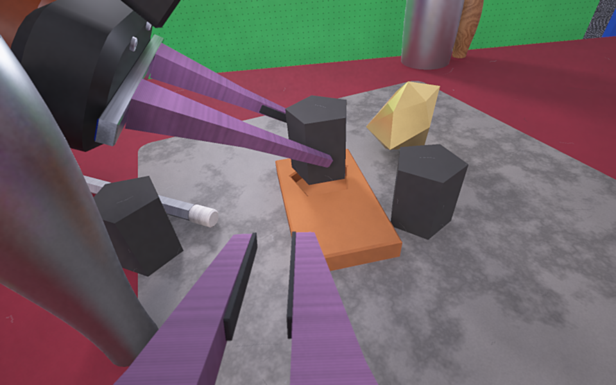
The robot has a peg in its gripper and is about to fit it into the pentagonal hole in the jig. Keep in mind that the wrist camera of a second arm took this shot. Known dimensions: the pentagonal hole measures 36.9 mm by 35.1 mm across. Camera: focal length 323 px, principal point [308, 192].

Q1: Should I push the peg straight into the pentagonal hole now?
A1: Yes. It's lined up and straight, so slide it straight in.
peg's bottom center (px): [321, 167]
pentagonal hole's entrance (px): [321, 176]
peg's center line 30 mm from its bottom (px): [319, 123]
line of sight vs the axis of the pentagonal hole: 53°
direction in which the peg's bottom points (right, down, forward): [0.06, 0.77, 0.64]
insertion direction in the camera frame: [0.06, 0.77, 0.64]
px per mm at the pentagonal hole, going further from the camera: 1.0
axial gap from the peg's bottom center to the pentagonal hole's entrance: 7.1 mm
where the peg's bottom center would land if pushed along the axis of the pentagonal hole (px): [321, 177]
